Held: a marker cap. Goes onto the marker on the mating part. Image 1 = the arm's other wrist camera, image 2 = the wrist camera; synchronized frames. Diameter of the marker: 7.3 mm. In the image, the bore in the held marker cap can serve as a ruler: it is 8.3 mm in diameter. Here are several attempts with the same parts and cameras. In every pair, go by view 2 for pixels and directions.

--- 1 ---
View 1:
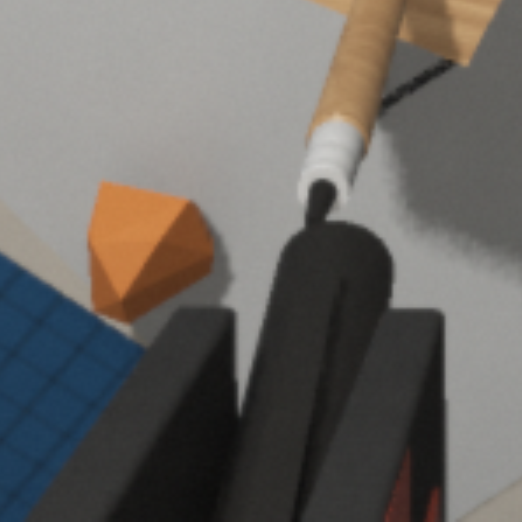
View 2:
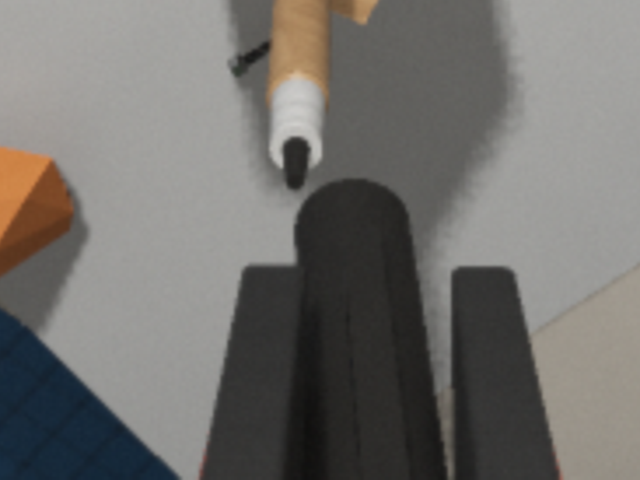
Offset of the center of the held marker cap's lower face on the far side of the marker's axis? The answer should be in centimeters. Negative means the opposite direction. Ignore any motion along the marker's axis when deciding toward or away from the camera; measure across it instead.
-0.87
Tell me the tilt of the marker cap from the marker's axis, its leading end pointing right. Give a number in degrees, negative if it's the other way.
-3
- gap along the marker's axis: 1.91 cm

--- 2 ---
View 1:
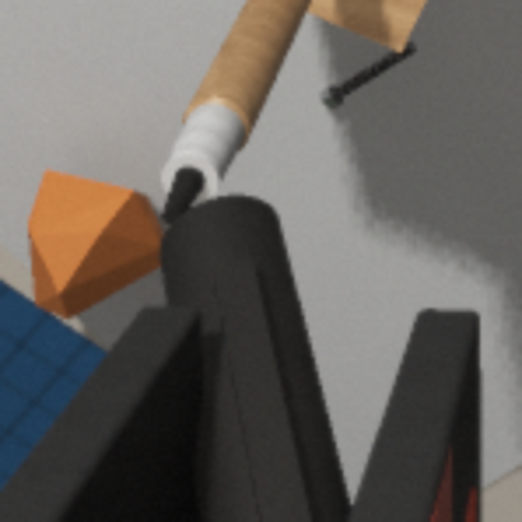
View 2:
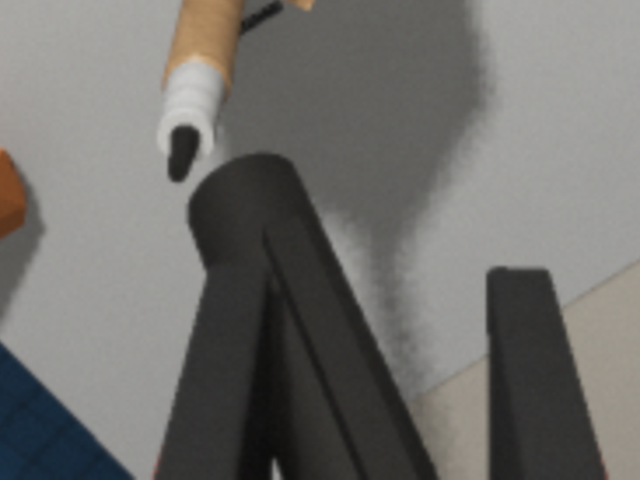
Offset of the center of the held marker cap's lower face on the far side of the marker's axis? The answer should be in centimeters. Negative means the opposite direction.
-0.47
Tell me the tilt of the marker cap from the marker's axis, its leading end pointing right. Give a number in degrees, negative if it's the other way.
-25
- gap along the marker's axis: 0.80 cm

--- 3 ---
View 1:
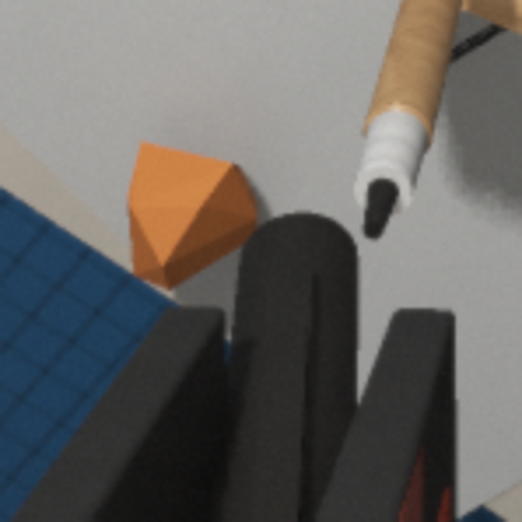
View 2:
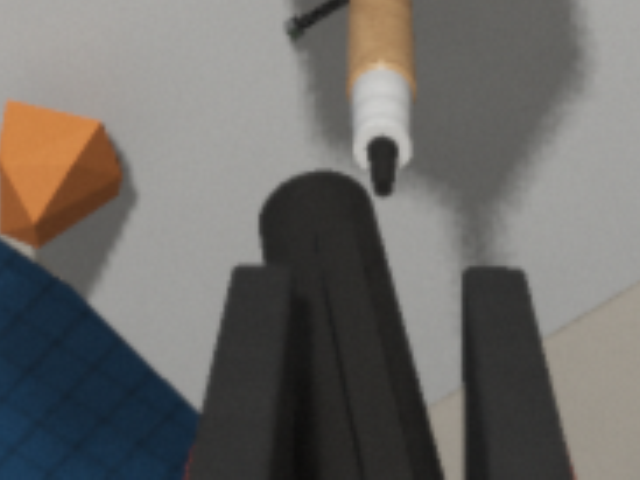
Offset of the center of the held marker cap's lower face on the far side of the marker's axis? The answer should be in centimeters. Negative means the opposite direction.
0.04
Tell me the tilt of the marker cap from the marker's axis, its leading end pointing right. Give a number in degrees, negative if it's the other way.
-10
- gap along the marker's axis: 0.41 cm

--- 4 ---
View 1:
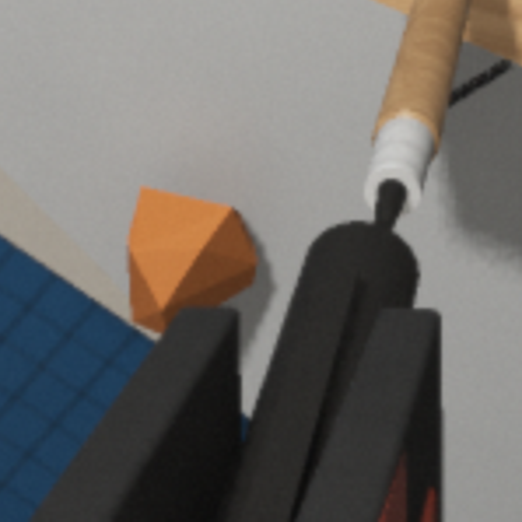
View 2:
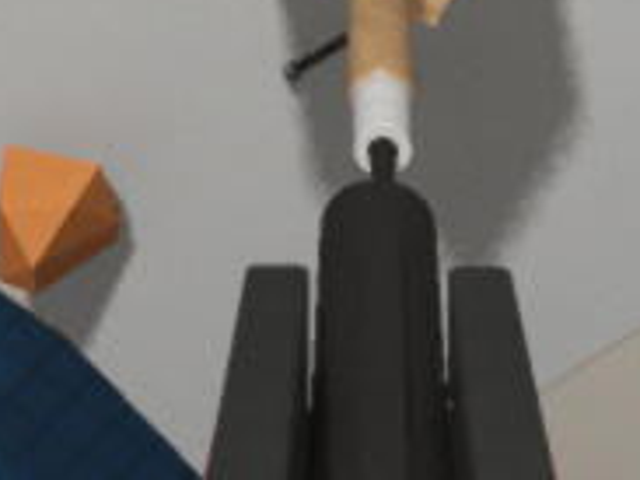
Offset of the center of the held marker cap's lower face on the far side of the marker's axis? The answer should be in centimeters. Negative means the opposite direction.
-0.11
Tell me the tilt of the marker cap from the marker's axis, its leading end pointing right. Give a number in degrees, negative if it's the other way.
0
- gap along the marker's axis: 0.85 cm

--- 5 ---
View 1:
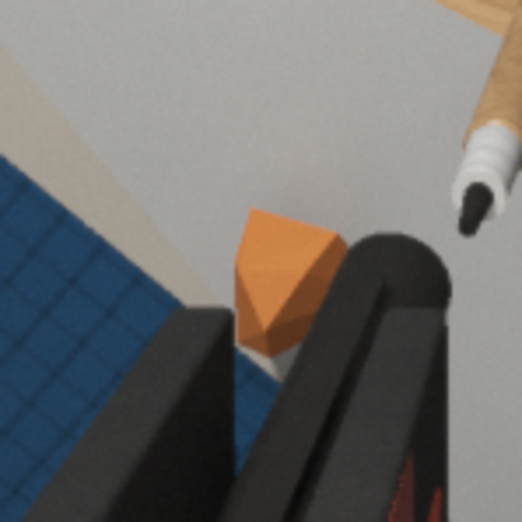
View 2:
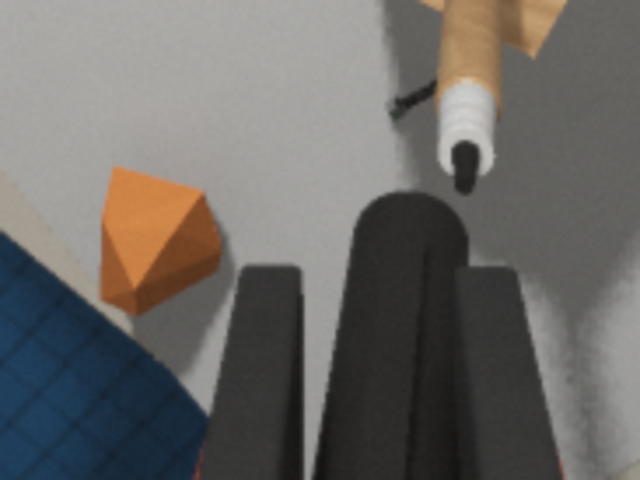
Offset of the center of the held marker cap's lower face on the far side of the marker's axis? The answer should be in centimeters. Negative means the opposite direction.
-0.02
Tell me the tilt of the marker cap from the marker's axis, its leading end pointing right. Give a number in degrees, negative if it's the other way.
0
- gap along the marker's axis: 1.14 cm

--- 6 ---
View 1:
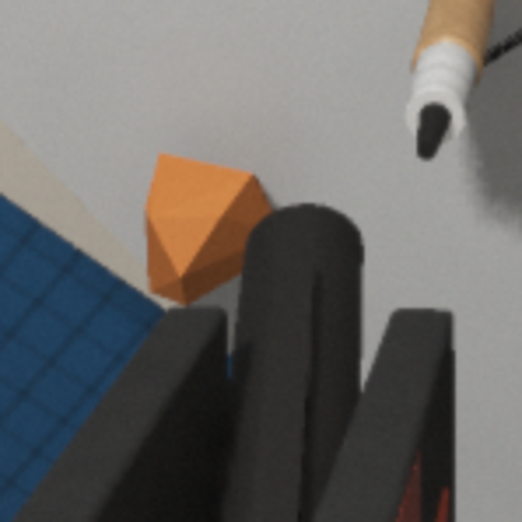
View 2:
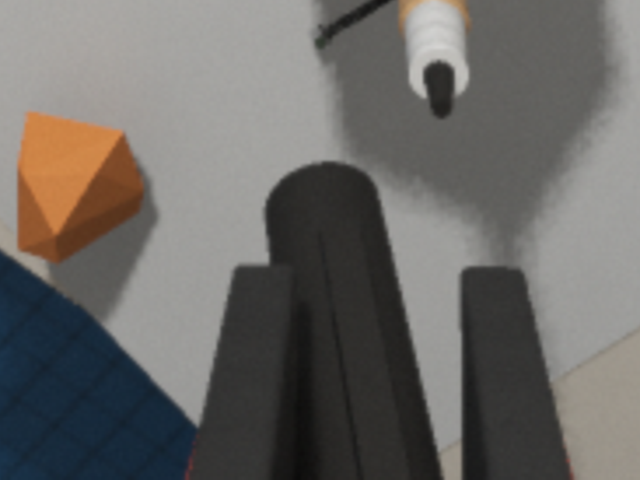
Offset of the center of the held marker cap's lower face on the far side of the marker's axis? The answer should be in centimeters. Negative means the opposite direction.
0.89
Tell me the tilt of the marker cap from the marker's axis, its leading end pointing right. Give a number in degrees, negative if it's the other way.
-9
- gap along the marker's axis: 0.39 cm
